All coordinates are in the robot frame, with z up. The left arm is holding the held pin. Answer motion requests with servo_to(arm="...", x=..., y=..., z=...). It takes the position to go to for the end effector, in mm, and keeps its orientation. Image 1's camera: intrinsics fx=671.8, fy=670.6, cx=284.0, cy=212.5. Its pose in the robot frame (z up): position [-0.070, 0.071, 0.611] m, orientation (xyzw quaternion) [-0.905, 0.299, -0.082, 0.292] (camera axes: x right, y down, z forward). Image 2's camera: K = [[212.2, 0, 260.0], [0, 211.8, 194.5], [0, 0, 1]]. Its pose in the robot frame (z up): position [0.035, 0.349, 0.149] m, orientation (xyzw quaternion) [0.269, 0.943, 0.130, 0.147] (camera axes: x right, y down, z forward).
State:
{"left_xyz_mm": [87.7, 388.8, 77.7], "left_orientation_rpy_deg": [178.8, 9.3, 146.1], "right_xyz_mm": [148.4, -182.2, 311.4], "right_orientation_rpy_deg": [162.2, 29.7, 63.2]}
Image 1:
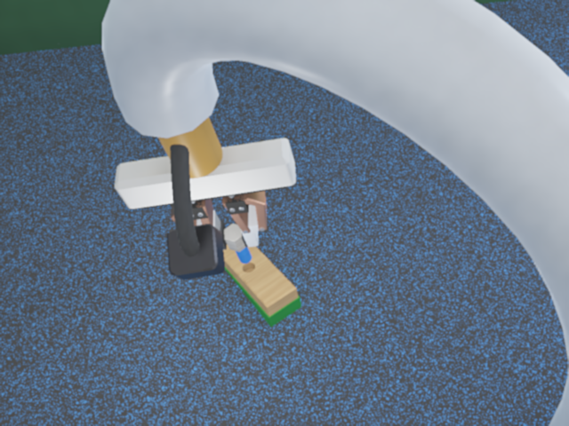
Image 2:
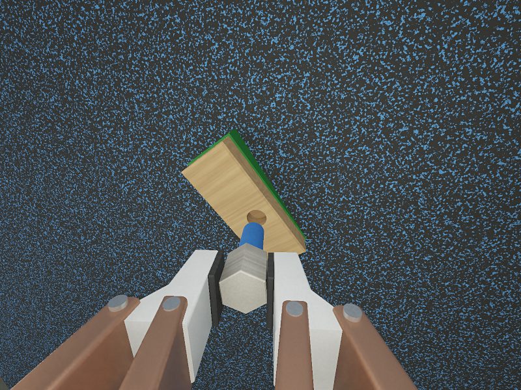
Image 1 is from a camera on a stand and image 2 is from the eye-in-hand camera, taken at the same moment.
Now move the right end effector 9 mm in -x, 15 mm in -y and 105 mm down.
servo_to(arm="right", x=139.4, y=-197.2, z=206.4)
